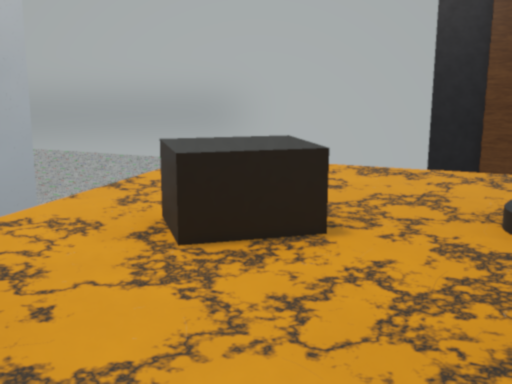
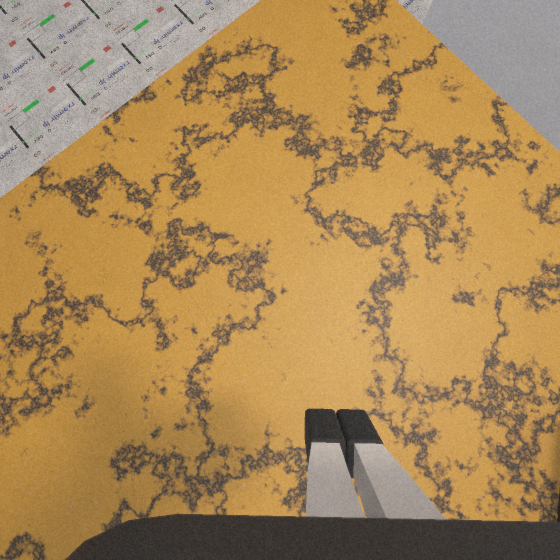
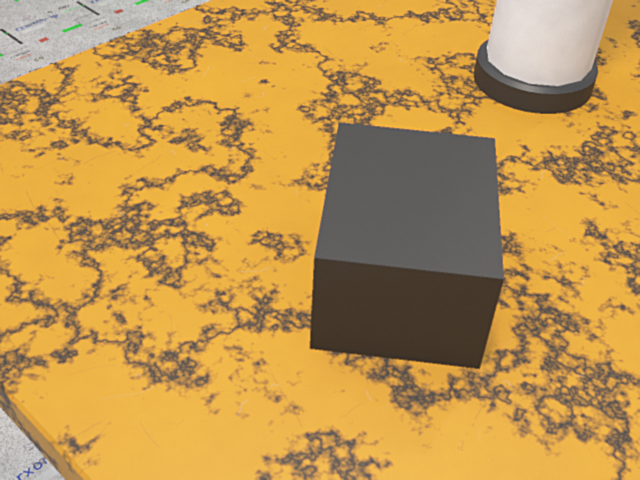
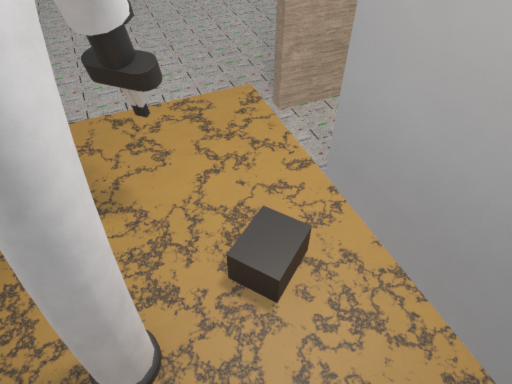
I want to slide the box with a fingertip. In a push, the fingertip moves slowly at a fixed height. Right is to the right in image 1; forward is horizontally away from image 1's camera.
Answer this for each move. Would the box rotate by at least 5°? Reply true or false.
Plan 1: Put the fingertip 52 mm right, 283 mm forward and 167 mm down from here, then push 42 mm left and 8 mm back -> false
